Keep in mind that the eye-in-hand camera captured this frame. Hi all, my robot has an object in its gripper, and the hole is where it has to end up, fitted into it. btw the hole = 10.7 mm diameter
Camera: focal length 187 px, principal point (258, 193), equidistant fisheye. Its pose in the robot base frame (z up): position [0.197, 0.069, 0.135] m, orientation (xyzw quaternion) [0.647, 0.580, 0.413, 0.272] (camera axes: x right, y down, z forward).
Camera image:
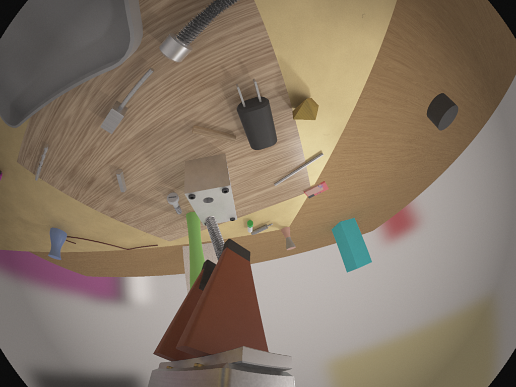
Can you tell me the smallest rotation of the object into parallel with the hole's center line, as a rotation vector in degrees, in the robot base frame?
[11, 10, 0]
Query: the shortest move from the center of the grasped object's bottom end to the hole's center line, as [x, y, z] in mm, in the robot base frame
[6.1, -0.9, 0.0]
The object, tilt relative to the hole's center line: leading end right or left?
Left
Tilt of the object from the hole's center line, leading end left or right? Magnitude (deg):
9° left
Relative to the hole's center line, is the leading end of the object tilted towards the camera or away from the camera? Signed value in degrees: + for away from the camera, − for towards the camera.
+12
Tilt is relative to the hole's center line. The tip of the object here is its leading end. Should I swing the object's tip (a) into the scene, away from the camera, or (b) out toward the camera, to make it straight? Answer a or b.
b
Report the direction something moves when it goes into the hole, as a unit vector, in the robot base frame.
[0.00, 0.00, -1.00]
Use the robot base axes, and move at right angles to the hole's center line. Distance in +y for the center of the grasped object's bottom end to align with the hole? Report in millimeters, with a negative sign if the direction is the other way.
-0.9
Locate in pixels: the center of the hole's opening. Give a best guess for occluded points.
(208, 200)
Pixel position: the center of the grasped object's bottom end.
(210, 219)
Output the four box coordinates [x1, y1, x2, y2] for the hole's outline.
[202, 197, 213, 203]
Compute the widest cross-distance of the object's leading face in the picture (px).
11
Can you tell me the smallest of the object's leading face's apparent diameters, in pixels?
7
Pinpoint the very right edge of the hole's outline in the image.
(213, 199)
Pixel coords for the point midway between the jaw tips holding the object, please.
(225, 257)
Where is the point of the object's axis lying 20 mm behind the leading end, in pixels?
(216, 237)
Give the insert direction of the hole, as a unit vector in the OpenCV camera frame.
[-0.22, -0.83, 0.51]
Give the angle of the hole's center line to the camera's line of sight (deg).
59
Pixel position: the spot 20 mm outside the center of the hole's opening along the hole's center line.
(210, 218)
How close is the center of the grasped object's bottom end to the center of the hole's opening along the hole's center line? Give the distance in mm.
23.3 mm
